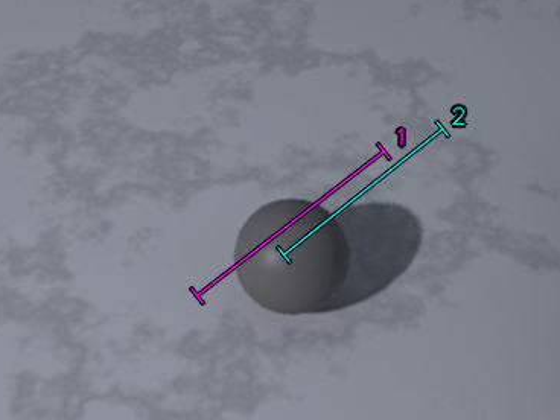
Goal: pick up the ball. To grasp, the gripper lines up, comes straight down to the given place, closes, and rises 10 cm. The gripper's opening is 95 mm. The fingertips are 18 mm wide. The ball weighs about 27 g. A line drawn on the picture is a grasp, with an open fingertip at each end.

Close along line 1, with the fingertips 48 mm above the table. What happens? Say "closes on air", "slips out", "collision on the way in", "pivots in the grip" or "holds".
closes on air
